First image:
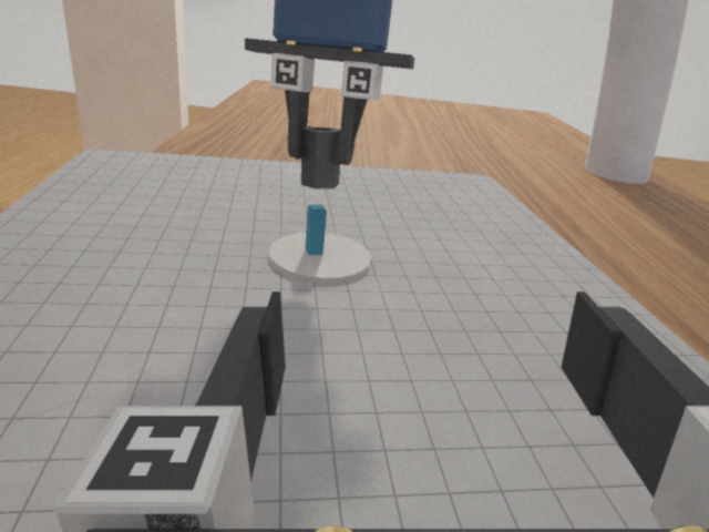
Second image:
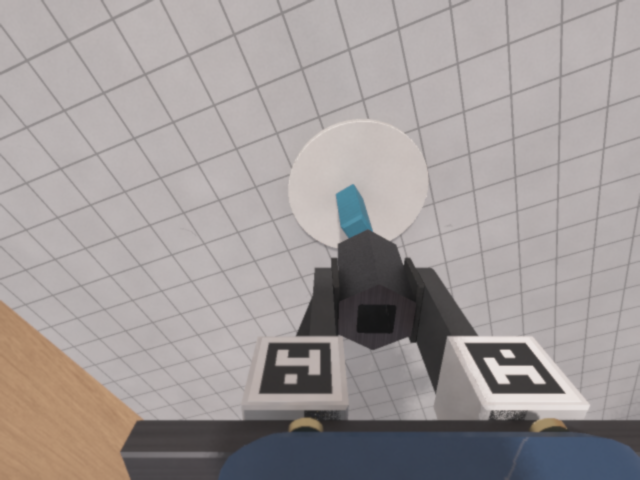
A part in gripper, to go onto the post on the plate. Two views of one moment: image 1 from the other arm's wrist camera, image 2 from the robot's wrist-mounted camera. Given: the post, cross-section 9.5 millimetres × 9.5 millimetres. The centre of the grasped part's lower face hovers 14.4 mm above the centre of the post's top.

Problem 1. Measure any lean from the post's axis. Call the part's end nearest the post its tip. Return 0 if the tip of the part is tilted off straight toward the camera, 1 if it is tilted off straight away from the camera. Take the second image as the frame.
1
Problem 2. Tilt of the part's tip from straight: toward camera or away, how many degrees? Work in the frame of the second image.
Away, 5°
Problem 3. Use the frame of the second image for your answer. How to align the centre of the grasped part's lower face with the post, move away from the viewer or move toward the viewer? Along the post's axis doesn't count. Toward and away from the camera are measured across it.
Toward
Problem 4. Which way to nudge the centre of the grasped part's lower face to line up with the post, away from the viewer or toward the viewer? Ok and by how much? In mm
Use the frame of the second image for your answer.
Toward, 2.6 mm
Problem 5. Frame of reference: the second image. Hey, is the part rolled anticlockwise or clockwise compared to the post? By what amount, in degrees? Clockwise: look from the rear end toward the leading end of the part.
Clockwise, 32 degrees
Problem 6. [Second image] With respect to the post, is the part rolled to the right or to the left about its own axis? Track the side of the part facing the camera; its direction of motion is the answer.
Right
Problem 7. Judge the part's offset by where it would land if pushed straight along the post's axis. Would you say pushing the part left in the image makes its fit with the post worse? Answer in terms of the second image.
No
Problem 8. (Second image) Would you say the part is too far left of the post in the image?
No
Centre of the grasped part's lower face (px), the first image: (320,184)
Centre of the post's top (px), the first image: (317,206)
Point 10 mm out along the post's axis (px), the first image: (318,190)
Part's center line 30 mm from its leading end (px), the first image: (322,130)
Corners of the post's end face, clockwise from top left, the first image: (309,204), (321,204), (325,209), (312,209)
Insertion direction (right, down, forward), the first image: [-0.11, 0.88, 0.46]
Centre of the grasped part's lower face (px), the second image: (365,258)
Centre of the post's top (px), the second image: (357,230)
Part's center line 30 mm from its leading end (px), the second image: (375,317)
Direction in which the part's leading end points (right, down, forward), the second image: [0.03, -0.48, 0.88]
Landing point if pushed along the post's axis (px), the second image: (360,235)
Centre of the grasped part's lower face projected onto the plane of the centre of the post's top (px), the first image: (318,208)
